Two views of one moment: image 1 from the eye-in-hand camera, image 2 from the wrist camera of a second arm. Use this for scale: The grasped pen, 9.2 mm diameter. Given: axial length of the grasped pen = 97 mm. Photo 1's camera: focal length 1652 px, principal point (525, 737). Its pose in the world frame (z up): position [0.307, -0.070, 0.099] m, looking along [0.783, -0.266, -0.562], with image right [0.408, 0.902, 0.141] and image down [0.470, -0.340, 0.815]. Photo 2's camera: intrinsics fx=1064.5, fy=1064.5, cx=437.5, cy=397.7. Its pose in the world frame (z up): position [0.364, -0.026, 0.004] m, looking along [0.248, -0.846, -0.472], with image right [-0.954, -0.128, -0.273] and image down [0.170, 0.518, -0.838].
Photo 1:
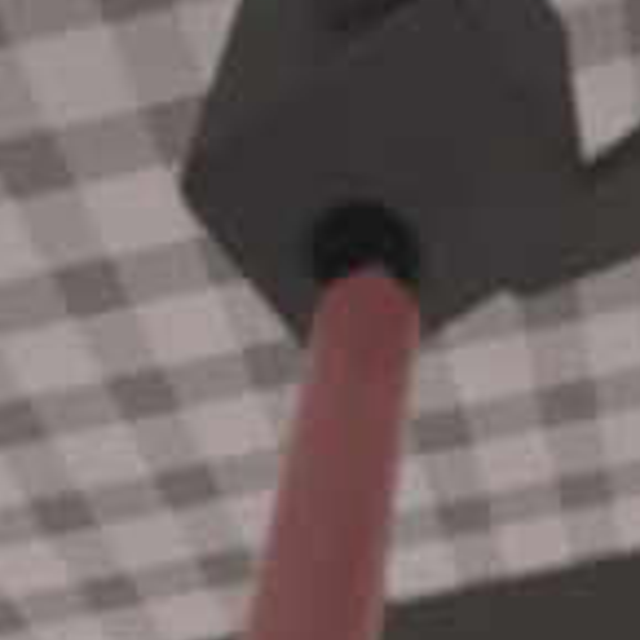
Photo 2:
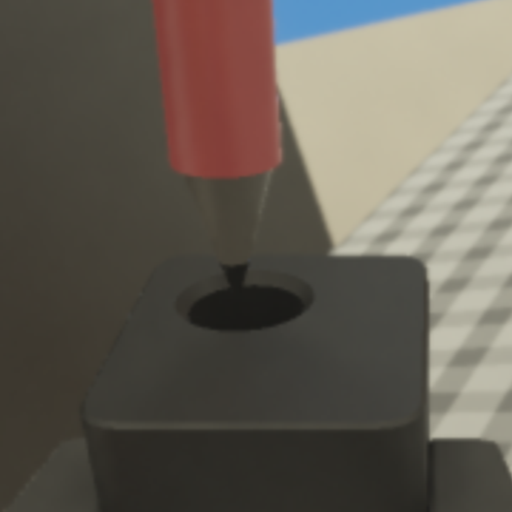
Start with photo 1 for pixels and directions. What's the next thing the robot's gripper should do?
Tilt the grasped pen's rear end 2.0° right, pivoting on its leading end. Shift the grasped pen 1.6 mm left and 1.0 mm away from the camera. Then guide it straight in.
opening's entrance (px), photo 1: (362, 262)
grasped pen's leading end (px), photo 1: (378, 263)
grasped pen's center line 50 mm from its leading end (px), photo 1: (323, 567)
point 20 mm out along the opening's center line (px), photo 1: (350, 363)
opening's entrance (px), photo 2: (245, 299)
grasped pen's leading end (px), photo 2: (236, 290)
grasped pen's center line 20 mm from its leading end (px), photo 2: (218, 61)
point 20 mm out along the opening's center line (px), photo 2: (222, 80)
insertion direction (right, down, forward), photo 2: [0.00, 0.85, 0.52]
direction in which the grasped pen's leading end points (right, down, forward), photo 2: [-0.02, 0.87, 0.50]
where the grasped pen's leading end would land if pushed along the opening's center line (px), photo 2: (238, 308)
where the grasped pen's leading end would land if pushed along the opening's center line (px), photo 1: (379, 255)
